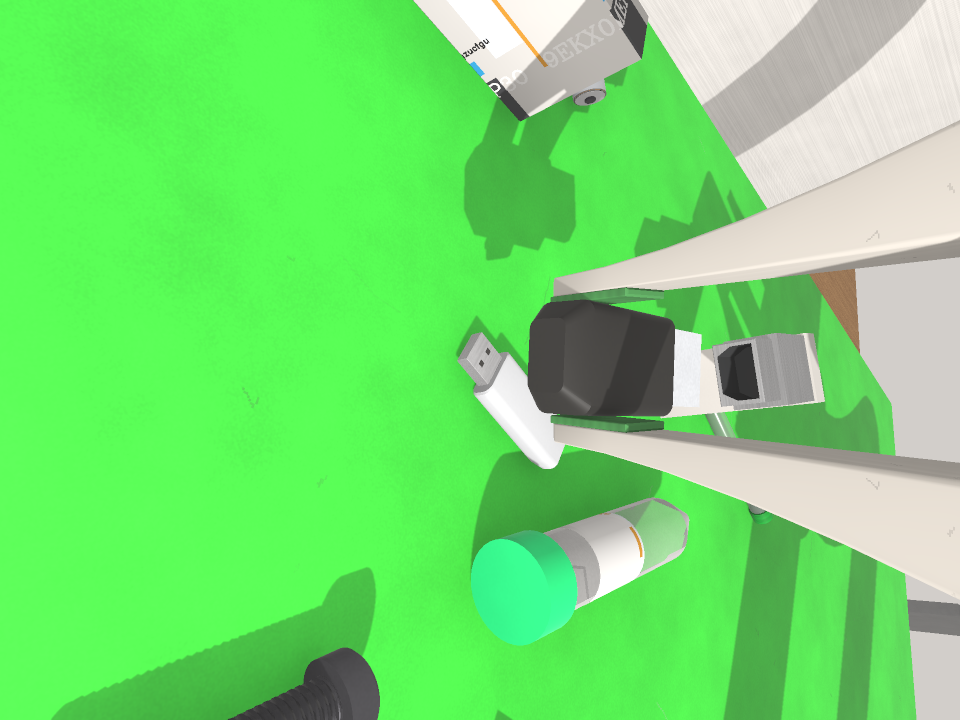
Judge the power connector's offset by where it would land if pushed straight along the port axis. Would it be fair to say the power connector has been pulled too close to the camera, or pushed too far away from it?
pulled
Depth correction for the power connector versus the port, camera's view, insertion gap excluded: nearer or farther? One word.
farther
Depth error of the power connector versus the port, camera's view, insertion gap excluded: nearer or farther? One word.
nearer
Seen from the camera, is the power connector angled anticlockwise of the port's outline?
No
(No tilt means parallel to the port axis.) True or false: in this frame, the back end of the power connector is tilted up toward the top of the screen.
True
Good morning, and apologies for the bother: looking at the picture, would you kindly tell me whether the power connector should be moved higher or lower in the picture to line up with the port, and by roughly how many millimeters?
Lower, by 1.3 mm
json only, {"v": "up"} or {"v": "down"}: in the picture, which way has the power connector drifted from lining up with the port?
{"v": "up"}
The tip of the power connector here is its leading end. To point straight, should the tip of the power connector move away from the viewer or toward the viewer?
away
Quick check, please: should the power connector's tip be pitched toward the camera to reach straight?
No
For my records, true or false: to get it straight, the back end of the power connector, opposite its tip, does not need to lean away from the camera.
True
